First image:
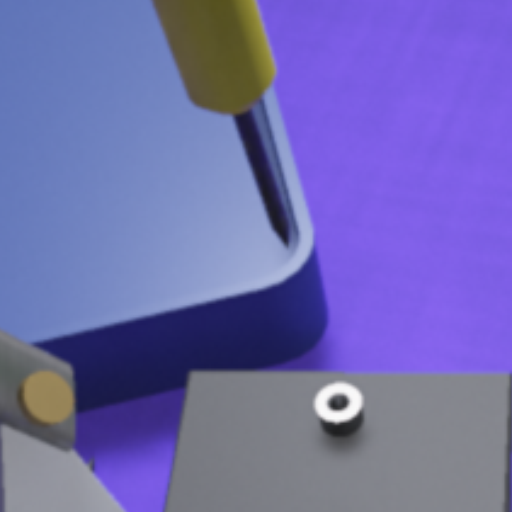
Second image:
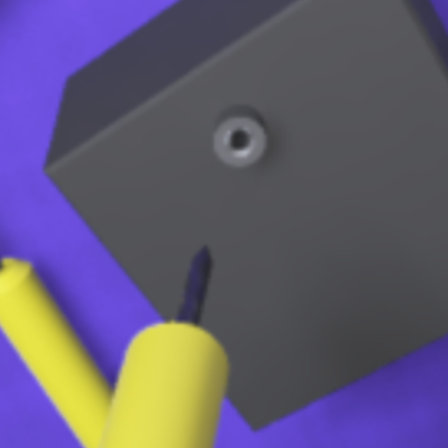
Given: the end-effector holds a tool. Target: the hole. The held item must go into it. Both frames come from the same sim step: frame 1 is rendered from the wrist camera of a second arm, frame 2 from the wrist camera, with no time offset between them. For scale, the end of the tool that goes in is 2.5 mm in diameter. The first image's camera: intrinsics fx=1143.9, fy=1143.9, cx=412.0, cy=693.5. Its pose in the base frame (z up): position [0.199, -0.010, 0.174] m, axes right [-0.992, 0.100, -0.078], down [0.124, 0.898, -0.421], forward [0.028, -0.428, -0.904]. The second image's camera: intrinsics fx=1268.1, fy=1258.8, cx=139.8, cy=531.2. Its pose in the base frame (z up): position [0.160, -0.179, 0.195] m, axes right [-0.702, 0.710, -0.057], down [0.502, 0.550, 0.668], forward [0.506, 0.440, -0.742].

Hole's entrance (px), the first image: (338, 402)
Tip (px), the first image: (287, 247)
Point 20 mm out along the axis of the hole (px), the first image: (318, 306)
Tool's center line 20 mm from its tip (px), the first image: (241, 109)
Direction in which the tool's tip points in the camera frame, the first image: [0.17, 0.46, 0.87]
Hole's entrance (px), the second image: (239, 142)
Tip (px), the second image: (206, 246)
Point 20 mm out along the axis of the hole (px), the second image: (239, 215)
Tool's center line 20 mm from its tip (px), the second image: (181, 346)
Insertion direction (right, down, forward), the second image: [0.06, -0.67, 0.74]
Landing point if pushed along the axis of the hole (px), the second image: (210, 140)
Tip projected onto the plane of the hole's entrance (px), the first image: (320, 389)

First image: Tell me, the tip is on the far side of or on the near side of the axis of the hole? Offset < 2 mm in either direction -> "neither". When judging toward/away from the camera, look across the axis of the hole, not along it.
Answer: Far side

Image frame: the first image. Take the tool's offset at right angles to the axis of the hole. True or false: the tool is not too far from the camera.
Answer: False

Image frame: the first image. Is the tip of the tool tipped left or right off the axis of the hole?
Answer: Right

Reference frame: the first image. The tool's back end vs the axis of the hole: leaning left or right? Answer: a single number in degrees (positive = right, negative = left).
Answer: -5

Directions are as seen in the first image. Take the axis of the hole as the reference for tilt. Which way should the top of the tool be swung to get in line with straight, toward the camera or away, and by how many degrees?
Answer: Toward the camera, 4°

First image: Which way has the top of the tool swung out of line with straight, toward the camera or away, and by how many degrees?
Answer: Away from the camera, 4°

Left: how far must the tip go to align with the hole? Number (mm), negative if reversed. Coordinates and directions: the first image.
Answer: -2.3

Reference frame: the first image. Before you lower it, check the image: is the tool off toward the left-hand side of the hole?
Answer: Yes

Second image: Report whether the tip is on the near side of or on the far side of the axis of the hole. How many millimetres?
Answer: 0.3 mm to the near side
